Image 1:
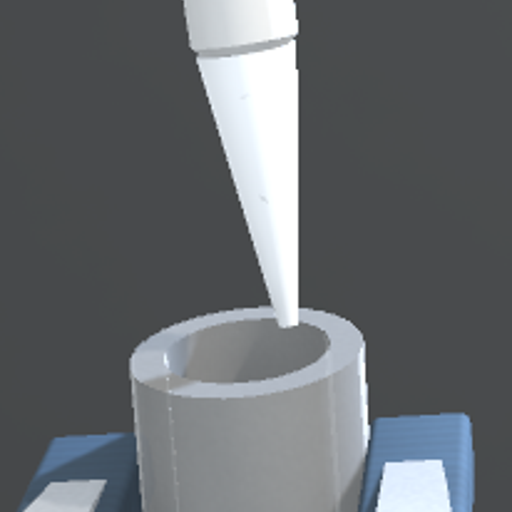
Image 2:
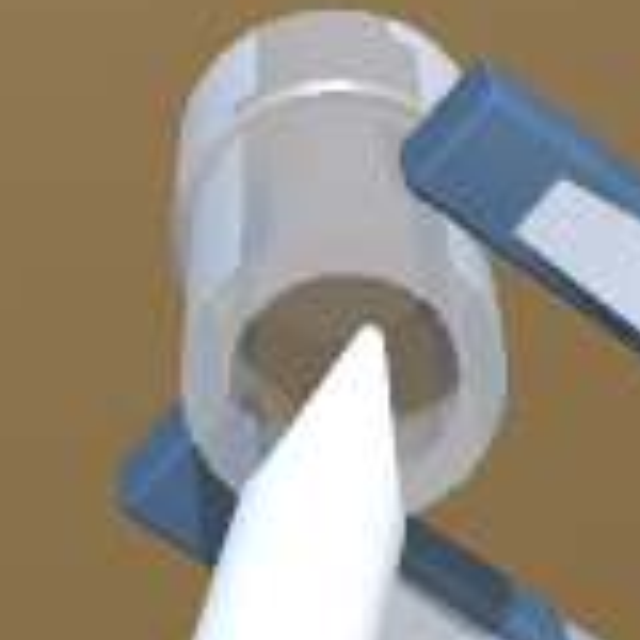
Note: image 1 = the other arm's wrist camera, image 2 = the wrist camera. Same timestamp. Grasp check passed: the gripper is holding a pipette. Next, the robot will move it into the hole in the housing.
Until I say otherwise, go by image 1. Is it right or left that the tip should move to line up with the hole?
left

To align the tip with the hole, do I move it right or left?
left

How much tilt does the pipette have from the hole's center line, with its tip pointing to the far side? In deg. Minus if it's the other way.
-6

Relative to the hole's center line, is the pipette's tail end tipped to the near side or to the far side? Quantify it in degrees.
6° to the far side
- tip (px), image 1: x=288, y=324
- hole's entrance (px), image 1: x=247, y=349
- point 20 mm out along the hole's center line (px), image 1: x=234, y=158
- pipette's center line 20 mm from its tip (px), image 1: x=259, y=132
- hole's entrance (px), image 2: x=345, y=381
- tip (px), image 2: x=370, y=340
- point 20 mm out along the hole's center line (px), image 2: x=351, y=497
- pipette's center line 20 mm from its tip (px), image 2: x=337, y=460
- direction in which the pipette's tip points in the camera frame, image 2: [-0.02, -0.31, 0.95]
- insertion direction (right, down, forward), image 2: [-0.15, -0.29, 0.95]
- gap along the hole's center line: 2.0 mm
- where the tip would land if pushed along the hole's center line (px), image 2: x=369, y=330
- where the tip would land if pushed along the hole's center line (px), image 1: x=290, y=343
